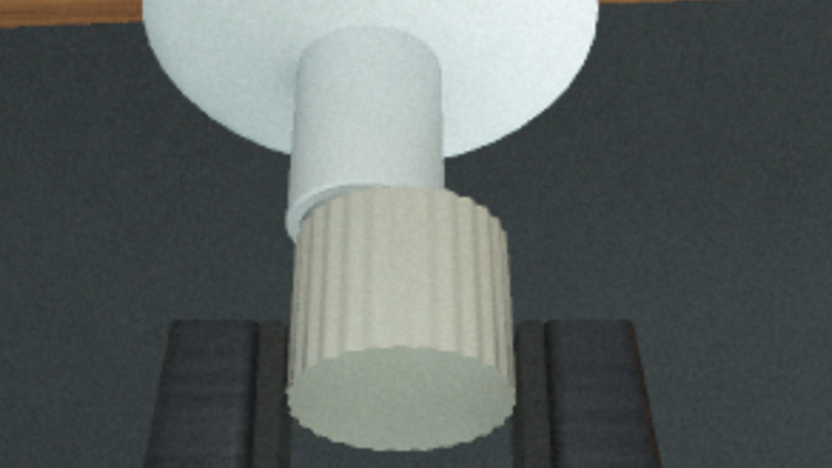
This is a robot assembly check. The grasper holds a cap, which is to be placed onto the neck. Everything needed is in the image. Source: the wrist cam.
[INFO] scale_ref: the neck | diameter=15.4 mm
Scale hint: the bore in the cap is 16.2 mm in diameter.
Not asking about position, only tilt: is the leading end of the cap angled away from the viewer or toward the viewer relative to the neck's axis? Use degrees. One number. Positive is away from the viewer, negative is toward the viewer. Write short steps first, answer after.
Leading end at [401, 246]
10 mm back along its center line: [401, 340]
If it were straight, that would be at [401, 340]
The difference has a component of 0.0 px away from the viewer
At about 5.48 px/mm, that's 0.0 / 5.48 = 0.0 mm
Its back end leans asin(0.0 / 10) = 0° that way
Answer: 0

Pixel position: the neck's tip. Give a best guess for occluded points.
[365, 228]

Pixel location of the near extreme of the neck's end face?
[365, 181]

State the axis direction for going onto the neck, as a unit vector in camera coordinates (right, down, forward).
[0.00, -0.77, 0.63]

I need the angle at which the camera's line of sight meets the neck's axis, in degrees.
56 deg

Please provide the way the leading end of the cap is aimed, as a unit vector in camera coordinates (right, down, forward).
[0.00, -0.77, 0.63]

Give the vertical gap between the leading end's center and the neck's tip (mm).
2.1 mm

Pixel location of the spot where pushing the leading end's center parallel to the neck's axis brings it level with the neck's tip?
[401, 228]
